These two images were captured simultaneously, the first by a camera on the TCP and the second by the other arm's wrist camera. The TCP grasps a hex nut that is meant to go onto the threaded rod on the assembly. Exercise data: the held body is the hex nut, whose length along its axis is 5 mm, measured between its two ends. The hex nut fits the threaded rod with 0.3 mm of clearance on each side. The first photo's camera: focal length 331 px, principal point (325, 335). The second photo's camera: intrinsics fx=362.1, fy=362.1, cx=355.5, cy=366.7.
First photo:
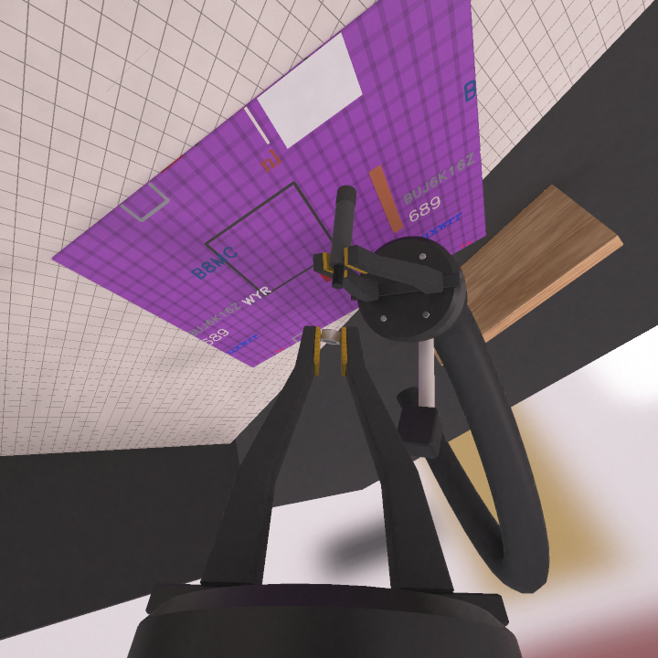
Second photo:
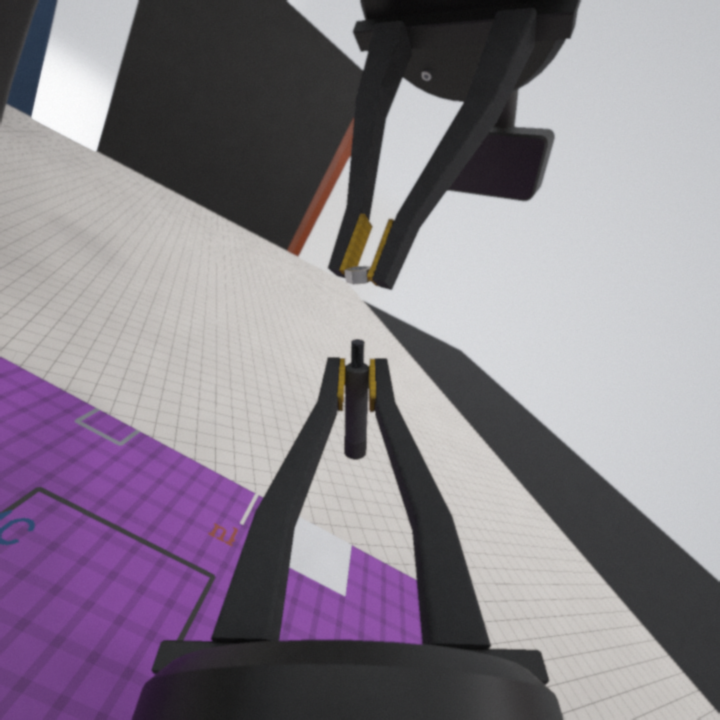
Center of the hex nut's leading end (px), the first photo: (331, 331)
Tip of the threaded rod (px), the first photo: (337, 286)
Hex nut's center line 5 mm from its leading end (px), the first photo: (329, 341)
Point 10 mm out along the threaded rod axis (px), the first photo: (335, 304)
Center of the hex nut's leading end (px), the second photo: (360, 281)
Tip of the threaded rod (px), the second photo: (357, 341)
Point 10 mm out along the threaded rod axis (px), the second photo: (358, 318)
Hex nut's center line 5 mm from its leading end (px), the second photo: (358, 268)
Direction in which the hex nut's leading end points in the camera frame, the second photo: [0.09, 0.90, 0.43]
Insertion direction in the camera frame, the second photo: [-0.02, 0.90, 0.44]
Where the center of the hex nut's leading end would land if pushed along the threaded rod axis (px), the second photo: (358, 340)
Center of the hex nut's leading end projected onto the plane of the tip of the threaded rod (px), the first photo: (336, 285)
